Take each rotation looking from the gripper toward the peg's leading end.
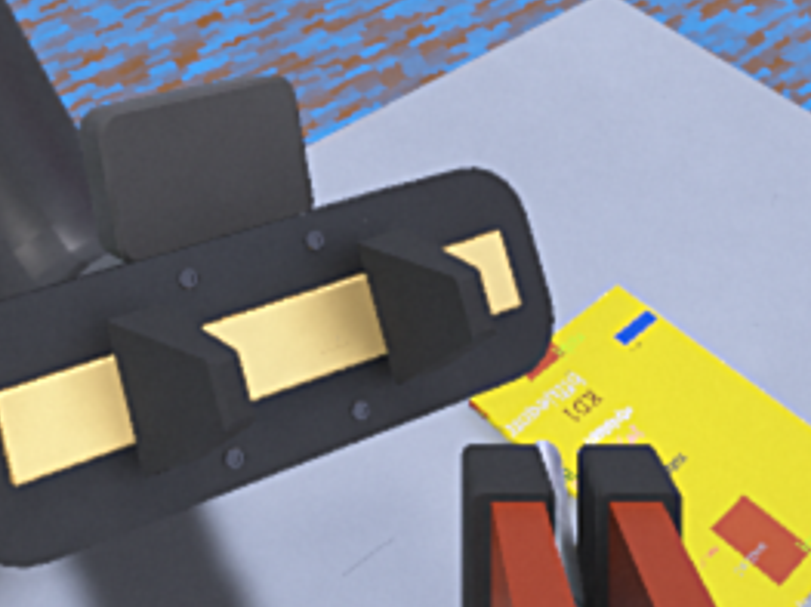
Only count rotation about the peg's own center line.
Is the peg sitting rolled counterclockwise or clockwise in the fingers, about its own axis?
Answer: counterclockwise
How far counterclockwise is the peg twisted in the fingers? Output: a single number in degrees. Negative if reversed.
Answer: 20
